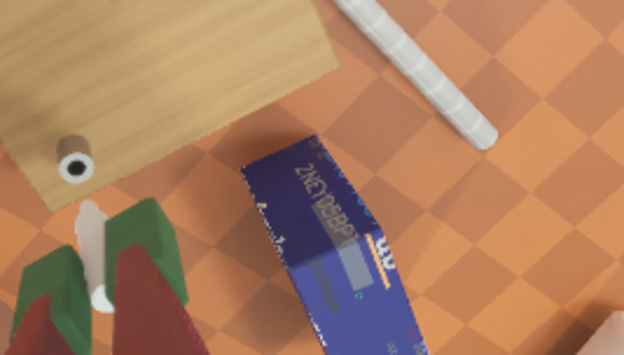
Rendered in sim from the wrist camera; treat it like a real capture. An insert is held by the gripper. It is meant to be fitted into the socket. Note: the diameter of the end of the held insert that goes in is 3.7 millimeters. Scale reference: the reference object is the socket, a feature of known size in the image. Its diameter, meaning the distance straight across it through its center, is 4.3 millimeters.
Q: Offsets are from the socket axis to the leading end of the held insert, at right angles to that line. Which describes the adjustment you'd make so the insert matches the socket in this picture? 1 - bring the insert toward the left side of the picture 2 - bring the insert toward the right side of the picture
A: 1
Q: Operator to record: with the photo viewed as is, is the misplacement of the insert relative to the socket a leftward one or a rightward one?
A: Rightward
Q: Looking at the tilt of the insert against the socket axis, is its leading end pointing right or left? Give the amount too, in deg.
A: left, 2°
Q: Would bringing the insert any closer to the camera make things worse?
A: No
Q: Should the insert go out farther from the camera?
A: No
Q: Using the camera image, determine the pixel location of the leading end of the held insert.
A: [86, 203]
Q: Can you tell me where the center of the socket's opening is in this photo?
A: [76, 168]
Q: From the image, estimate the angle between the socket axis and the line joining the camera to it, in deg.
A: 34°
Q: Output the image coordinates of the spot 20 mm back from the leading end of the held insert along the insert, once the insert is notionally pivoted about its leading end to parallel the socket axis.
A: [98, 267]
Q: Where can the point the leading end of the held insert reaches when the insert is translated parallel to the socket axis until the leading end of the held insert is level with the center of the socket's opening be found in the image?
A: [81, 172]
